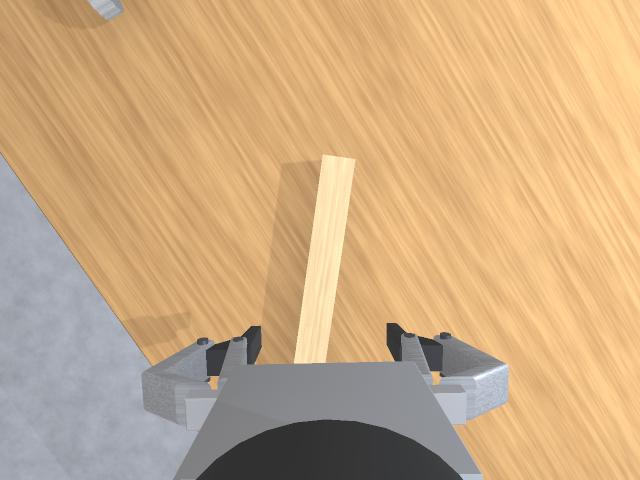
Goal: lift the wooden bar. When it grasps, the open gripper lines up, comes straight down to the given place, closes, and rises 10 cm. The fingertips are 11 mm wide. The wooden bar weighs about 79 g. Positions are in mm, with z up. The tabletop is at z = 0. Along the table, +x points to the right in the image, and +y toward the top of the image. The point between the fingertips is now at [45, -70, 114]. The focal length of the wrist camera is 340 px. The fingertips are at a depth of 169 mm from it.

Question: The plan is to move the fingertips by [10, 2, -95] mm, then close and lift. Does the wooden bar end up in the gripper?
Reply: Yes.
